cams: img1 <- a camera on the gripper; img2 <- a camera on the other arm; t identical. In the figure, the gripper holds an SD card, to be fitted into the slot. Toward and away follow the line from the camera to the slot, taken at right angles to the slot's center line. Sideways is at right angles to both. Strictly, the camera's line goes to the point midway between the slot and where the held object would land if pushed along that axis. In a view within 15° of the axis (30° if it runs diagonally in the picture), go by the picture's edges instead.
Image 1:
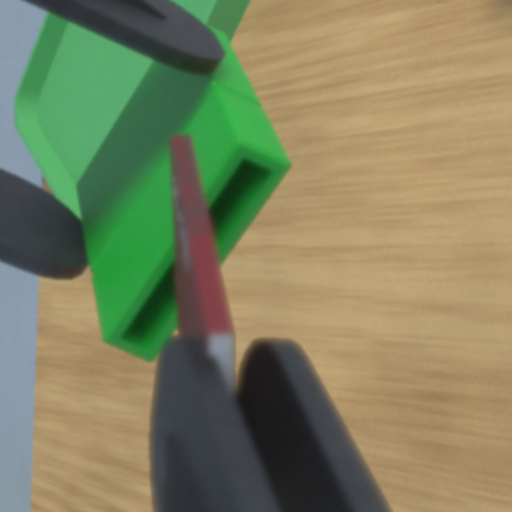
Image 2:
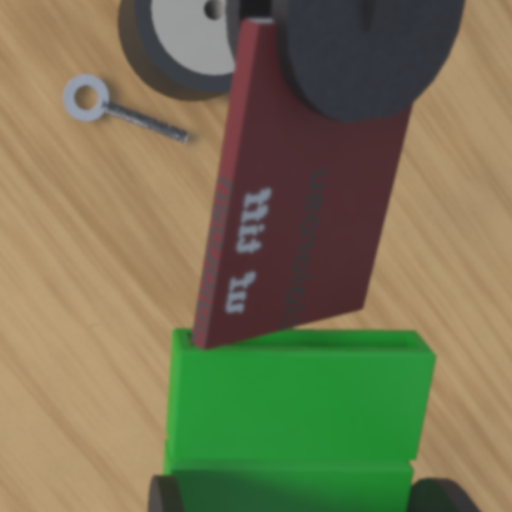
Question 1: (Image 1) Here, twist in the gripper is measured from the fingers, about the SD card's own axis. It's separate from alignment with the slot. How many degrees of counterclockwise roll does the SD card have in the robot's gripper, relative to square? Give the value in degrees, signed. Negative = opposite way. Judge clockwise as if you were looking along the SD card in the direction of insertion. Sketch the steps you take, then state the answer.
Across its leading end, its midline runs from (173, 235) to (193, 233)
Square in the fingers, that would run from (173, 233) to (193, 235)
So it's rolled about 9° counterclockwise
=> 9
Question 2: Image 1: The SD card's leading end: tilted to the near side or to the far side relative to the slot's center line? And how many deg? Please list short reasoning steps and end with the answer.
Leading end at (183, 234)
10 mm back along its center line: (194, 291)
If it were straight, that would be at (199, 286)
The difference has a component of 3.3 px to the far side
At about 8.7 px/mm, that's 3.3 / 8.7 = 0.4 mm
Its rear end leans asin(0.4 / 10) = 2° that way, so its leading end points to the near side
=> Near side, 2 degrees
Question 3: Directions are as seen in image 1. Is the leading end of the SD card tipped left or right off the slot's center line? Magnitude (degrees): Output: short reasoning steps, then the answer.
Leading end at (183, 234)
10 mm back along its center line: (194, 291)
If it were straight, that would be at (199, 286)
The difference has a component of 6.7 px left
At about 10.54 px/mm, that's 6.7 / 10.54 = 0.6 mm
Its rear end leans asin(0.6 / 10) = 3° that way, so its leading end points right
=> Right, 3 degrees
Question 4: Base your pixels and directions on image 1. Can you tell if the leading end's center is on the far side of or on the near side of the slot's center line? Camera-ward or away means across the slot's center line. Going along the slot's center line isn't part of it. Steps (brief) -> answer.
Image 1: leading end at (183, 234), slot at (193, 257)
Image 2: leading end at (281, 326), slot at (301, 339)
Let g be the gap along the axis, d the offset away from image 1's camera, and s the offset to the right in image 1
s ≈ -0.3 mm
In image 1 it looks -2.6 mm out along the axis: 0.54 g + 0.84 d = -2.6
In image 2 it looks 1.1 mm out along the axis: 0.91 g + 0.37 d + 0.2 s = 1.1
Solving: g = 3.4 mm, d = -5.3 mm
=> Near side
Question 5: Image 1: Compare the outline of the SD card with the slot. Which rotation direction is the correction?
Clockwise
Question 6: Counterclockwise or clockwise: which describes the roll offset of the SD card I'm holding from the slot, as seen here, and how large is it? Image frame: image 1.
Counterclockwise, 33°.
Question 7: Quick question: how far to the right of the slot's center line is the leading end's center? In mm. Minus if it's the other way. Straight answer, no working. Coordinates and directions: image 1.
-0.3
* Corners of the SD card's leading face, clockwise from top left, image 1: (168, 134), (190, 133), (197, 326), (177, 327)
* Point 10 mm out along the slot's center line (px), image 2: (312, 257)
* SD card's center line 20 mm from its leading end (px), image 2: (318, 145)
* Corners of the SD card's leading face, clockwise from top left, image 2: (190, 343), (348, 303), (363, 311), (203, 352)
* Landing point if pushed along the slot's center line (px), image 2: (277, 355)
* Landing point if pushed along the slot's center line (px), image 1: (178, 217)
